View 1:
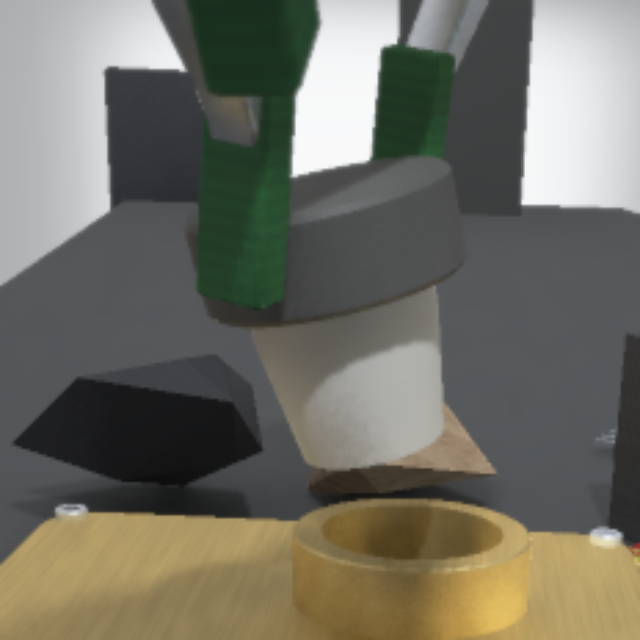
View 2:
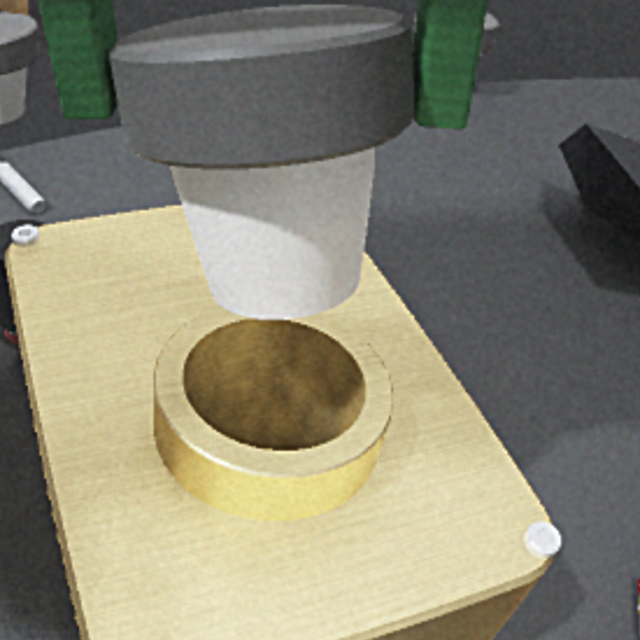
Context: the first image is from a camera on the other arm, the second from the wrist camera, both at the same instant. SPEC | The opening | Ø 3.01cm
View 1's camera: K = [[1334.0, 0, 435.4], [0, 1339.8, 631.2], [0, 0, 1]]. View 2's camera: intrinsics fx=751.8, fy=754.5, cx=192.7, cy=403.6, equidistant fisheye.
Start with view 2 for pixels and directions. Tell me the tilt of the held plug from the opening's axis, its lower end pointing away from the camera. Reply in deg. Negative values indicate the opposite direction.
-9
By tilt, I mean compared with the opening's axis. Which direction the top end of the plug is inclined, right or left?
It is inclined to the left.
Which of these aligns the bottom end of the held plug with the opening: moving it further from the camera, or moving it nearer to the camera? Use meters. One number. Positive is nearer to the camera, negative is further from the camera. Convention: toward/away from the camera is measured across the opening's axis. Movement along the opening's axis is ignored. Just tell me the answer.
0.0074
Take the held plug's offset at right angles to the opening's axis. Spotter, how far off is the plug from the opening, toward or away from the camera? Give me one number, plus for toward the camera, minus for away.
-7.4 mm
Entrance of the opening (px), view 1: [412, 530]
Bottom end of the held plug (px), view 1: [373, 440]
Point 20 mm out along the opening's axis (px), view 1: [416, 410]
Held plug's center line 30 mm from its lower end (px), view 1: [330, 256]
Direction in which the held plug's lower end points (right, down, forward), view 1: [0.20, 0.87, 0.45]
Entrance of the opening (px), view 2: [275, 378]
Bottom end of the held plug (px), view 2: [284, 281]
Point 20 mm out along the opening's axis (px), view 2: [289, 280]
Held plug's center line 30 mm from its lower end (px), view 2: [265, 92]
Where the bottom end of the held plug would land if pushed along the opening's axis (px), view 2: [275, 347]
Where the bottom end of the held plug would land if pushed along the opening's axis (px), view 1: [371, 524]
